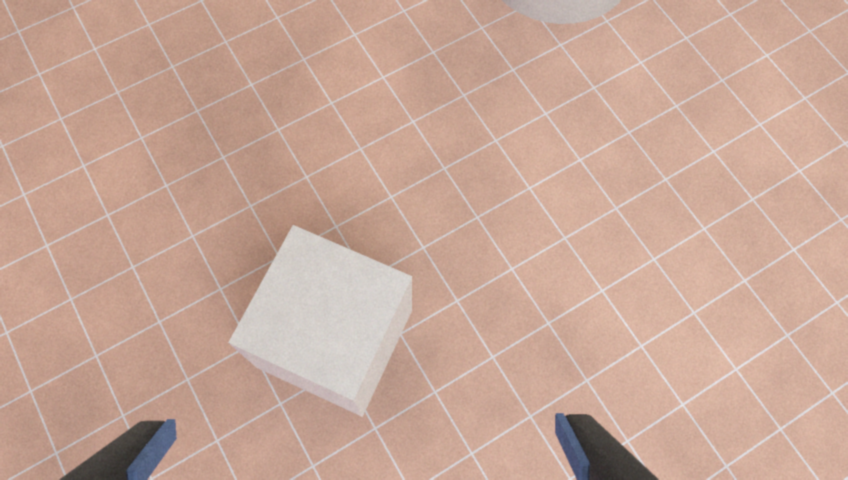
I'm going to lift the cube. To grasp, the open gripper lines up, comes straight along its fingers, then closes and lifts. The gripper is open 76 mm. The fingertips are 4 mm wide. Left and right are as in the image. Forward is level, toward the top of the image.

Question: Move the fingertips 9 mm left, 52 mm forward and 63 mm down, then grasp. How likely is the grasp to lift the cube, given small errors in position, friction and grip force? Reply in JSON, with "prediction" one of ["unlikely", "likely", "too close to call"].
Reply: {"prediction": "unlikely"}
